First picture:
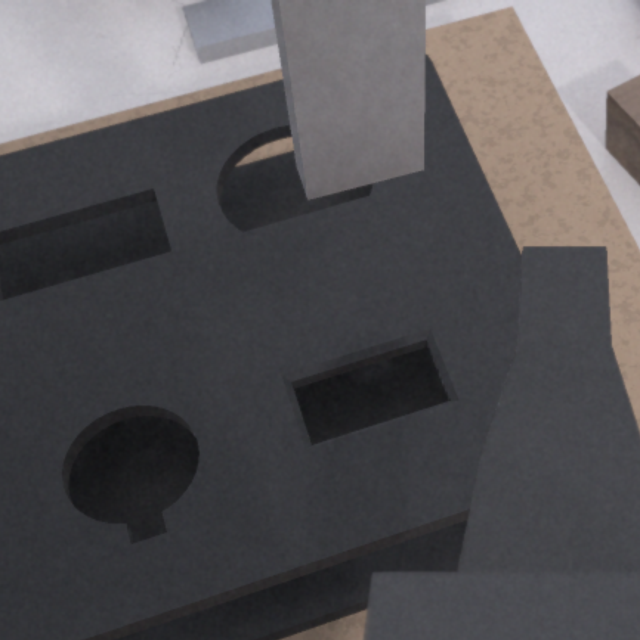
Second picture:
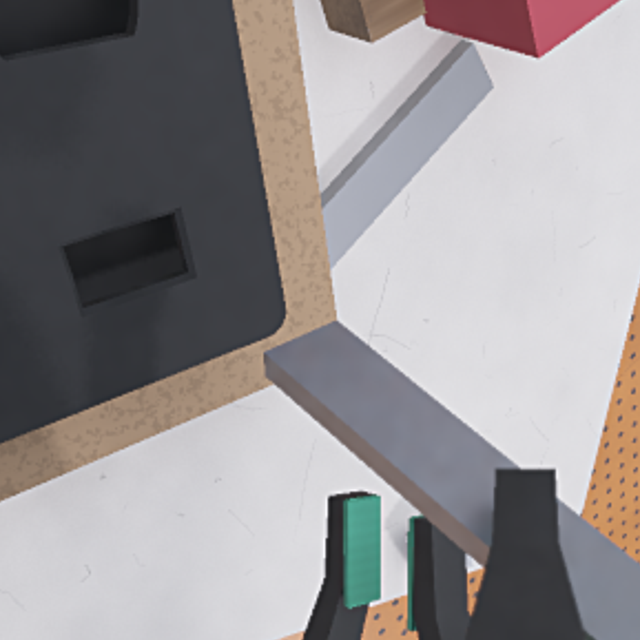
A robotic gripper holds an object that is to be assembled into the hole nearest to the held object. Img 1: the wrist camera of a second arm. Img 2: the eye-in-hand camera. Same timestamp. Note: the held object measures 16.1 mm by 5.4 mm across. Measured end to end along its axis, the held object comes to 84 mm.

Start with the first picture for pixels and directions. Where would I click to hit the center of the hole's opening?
(369, 387)

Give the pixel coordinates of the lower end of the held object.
(360, 169)

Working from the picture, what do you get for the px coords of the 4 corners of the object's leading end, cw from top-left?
(296, 167), (411, 138), (423, 171), (308, 201)

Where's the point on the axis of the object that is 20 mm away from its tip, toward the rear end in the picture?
(354, 82)

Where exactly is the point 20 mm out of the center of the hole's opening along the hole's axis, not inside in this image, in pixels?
(352, 318)

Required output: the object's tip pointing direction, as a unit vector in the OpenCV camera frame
[-0.10, 0.37, 0.92]

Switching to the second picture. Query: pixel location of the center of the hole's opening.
(131, 261)

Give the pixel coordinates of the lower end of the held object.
(300, 346)

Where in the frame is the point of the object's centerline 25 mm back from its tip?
(390, 422)

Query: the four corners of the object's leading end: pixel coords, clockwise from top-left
(261, 351), (335, 318), (335, 342), (263, 375)

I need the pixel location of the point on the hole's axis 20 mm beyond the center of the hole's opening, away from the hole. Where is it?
(180, 294)

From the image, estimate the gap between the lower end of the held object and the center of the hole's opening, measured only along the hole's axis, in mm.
52.4 mm

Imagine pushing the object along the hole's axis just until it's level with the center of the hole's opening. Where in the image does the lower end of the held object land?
(158, 256)

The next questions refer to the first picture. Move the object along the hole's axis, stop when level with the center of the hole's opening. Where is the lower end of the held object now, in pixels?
(403, 379)

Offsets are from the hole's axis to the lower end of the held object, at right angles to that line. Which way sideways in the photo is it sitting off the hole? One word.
right

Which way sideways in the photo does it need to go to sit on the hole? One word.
left

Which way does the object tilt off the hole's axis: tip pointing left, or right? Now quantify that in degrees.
Left, 4°

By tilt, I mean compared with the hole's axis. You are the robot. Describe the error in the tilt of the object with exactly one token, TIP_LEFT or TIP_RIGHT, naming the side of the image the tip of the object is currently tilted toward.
TIP_LEFT

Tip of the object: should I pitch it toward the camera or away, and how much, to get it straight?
Toward, 12°

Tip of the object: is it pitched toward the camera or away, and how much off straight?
Away, 12°

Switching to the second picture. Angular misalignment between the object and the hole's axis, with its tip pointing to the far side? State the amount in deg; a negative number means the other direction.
-11

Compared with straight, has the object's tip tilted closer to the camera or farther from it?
Closer to the camera.
